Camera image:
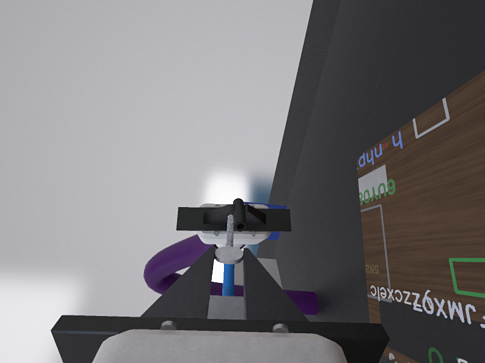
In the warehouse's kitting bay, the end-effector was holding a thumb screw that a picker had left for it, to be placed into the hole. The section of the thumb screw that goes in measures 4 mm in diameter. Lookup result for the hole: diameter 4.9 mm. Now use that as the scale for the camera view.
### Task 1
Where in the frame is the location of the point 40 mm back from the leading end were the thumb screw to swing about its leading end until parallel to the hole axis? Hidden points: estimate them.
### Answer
(233, 261)
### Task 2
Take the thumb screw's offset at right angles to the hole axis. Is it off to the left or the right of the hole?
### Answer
left
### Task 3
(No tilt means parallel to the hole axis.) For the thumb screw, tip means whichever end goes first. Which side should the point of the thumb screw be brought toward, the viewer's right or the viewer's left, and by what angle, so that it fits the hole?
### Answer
The viewer's left, 3°
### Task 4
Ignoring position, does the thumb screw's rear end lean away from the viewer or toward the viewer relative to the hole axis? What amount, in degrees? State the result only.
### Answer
toward, 1 deg
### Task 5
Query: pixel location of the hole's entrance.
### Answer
(240, 226)
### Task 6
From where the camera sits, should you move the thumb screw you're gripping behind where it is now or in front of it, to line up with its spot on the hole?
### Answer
Behind
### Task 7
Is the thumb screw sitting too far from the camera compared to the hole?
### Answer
No
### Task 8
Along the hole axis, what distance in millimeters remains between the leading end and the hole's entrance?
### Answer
0.2 mm
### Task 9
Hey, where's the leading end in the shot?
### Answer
(231, 217)
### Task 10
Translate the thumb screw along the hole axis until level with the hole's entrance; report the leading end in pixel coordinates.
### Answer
(230, 216)
